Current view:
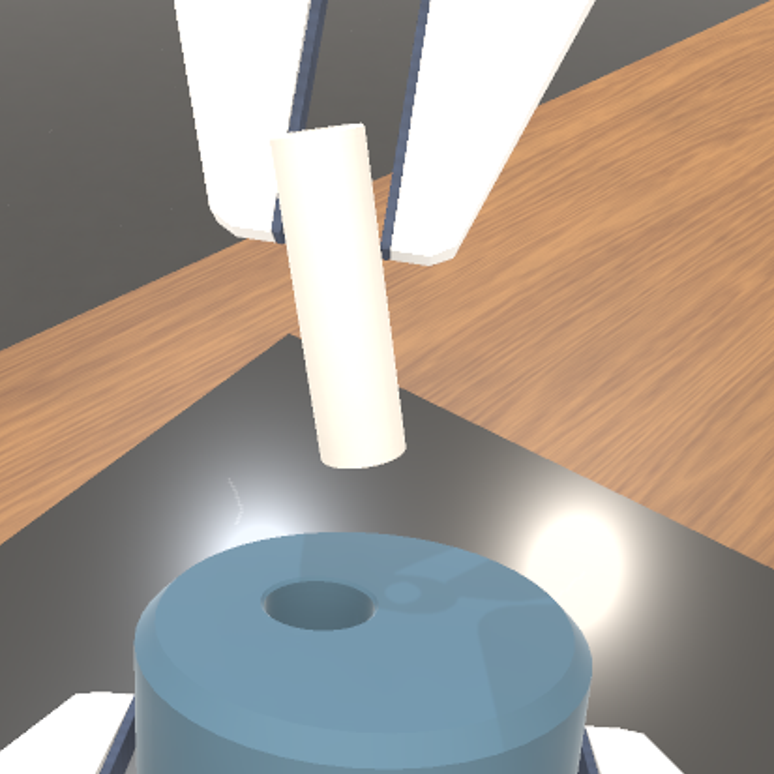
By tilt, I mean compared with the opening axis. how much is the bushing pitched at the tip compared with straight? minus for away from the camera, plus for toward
-3°
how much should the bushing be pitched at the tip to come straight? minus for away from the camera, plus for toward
+3°
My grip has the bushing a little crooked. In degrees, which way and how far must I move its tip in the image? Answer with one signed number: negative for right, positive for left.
11°
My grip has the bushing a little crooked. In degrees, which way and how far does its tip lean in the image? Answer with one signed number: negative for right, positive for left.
-11°
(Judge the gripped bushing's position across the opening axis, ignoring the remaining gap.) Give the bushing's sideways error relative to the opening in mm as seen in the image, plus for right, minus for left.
+3.7 mm
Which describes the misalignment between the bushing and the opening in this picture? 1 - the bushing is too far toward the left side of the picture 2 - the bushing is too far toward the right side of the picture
2
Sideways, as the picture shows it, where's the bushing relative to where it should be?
Too far right
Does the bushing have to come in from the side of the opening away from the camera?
Yes
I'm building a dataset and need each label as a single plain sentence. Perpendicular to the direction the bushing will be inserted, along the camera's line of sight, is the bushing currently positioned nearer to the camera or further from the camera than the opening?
It is positioned further from the camera.
